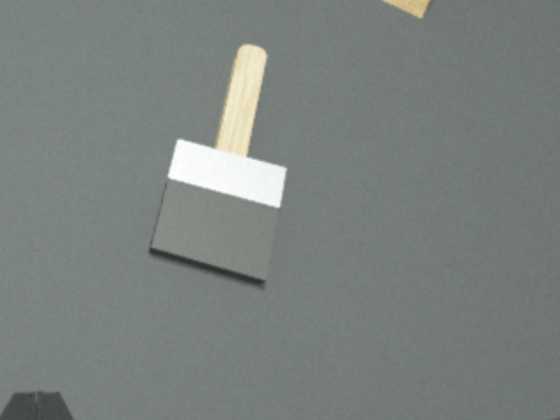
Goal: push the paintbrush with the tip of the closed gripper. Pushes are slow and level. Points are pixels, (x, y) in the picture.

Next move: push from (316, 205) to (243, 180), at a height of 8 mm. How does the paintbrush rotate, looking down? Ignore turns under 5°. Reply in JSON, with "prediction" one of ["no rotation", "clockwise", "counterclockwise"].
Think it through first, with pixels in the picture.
In the picture, it goes mostly left.
The center of mass is at (225, 175).
The push's line passes through the center of mass.
Pushing left, through the center of mass, slides it with almost no turn.
Answer: {"prediction": "no rotation"}
